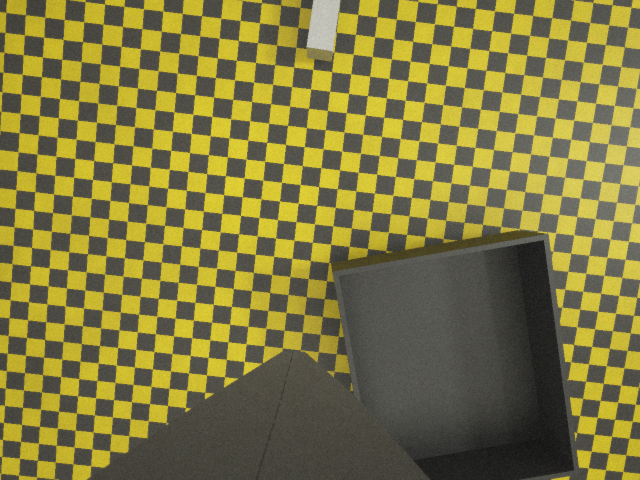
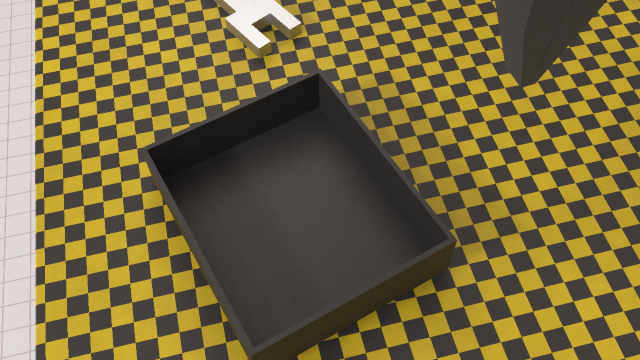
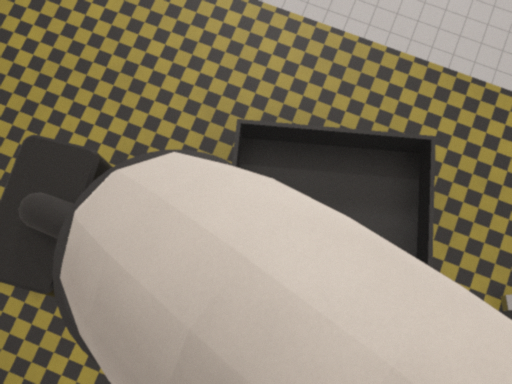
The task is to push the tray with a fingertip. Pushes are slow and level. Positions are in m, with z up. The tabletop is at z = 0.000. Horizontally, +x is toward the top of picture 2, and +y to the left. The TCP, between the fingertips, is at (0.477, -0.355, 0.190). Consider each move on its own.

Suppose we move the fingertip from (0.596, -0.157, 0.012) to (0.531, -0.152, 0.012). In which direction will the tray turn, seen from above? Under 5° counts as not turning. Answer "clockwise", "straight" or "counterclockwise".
counterclockwise

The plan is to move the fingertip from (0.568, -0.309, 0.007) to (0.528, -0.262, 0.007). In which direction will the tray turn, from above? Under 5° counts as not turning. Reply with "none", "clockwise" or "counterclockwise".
none

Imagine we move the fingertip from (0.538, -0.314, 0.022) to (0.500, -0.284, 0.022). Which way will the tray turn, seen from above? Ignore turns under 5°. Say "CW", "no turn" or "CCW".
CW

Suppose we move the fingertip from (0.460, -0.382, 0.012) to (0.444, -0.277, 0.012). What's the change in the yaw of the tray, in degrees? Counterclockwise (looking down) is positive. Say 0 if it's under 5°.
-23

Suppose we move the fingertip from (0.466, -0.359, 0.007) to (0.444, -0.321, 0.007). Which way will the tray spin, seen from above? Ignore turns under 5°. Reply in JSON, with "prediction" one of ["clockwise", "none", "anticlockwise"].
{"prediction": "clockwise"}

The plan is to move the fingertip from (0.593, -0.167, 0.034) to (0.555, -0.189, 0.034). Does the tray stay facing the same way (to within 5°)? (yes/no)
yes

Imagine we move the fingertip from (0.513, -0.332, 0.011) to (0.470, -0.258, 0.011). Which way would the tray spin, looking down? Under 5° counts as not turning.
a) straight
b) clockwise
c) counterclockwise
b

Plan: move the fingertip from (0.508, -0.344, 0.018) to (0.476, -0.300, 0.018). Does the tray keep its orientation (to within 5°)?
No.

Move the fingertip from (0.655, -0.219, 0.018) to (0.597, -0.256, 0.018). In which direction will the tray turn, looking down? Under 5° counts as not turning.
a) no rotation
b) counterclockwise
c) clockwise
c

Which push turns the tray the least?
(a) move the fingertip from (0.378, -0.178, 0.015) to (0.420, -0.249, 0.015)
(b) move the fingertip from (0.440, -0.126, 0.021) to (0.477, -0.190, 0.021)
(b)
